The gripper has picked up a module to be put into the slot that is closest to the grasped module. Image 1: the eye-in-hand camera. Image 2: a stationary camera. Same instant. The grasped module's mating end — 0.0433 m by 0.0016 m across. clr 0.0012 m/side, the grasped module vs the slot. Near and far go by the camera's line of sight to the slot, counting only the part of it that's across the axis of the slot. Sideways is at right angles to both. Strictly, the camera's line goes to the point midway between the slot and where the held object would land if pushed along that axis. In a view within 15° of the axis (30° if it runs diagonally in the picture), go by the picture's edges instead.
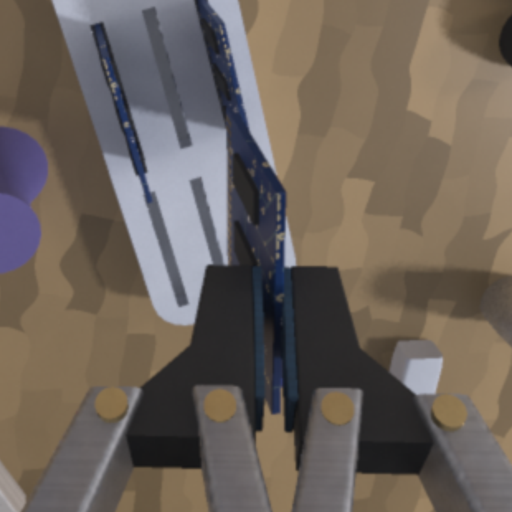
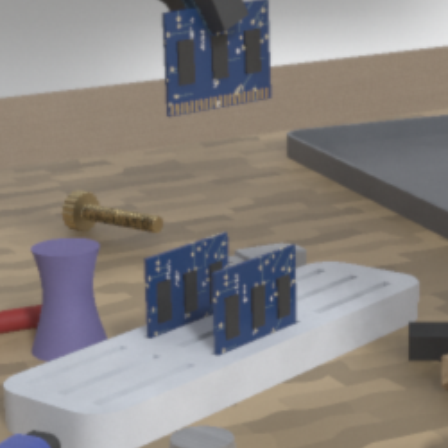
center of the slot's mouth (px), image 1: (168, 80)
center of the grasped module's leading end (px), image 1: (230, 206)
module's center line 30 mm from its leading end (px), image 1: (271, 296)
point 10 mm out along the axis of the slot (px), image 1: (173, 92)
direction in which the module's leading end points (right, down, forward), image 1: [-0.19, -0.39, 0.90]
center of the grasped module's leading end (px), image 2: (220, 107)
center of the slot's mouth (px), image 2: (222, 329)
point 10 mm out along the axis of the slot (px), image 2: (221, 301)
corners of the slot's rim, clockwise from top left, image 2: (175, 345), (258, 311), (267, 313), (183, 347)
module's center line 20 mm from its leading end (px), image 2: (217, 48)
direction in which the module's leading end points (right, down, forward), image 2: [0.06, 0.96, 0.28]
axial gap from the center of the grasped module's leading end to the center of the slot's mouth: 78.4 mm
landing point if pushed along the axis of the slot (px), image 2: (226, 328)
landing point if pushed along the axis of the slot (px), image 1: (170, 76)
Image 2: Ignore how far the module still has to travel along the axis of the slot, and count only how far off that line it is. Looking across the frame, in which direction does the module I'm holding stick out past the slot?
To the right.
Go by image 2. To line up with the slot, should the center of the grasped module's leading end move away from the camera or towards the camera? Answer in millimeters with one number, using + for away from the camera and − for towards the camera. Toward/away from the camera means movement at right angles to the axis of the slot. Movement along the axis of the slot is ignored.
-0.2
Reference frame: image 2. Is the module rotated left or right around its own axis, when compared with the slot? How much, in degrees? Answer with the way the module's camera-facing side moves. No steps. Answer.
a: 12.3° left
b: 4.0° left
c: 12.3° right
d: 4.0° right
a
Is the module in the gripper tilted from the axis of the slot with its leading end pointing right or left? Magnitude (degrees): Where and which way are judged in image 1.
right, 0.4°
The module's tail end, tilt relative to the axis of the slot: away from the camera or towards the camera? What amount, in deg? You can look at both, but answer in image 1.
away, 0.4°
